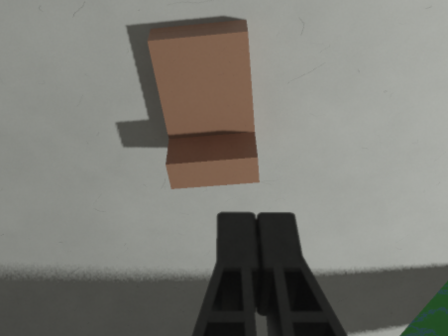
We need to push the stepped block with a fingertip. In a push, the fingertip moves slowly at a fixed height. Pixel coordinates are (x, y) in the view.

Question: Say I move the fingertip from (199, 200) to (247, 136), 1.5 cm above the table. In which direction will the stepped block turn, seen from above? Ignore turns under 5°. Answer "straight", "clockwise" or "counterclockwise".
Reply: counterclockwise
